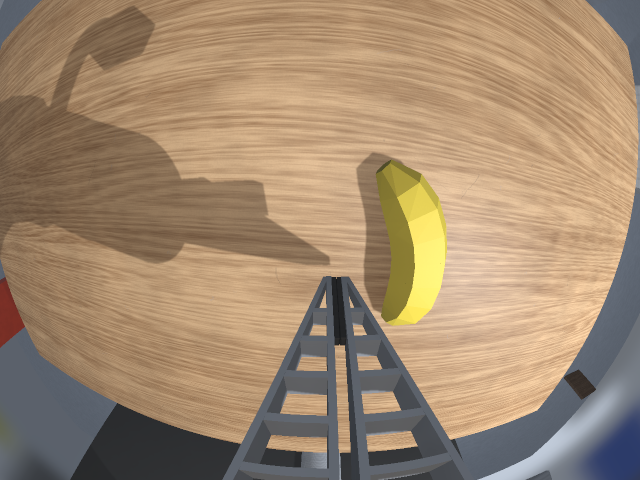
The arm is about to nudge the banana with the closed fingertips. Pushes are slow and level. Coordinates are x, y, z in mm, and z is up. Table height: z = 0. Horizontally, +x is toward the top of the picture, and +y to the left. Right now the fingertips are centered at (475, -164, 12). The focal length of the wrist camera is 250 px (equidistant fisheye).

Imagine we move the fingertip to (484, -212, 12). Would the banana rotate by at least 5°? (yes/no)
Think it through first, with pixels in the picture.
The push goes from (335, 280) to (429, 262).
In the picture, it goes mostly right.
The center of mass is at (413, 254).
The push's line passes below the center of mass.
Pushing right, below the center of mass, turns it counterclockwise.
Answer: yes
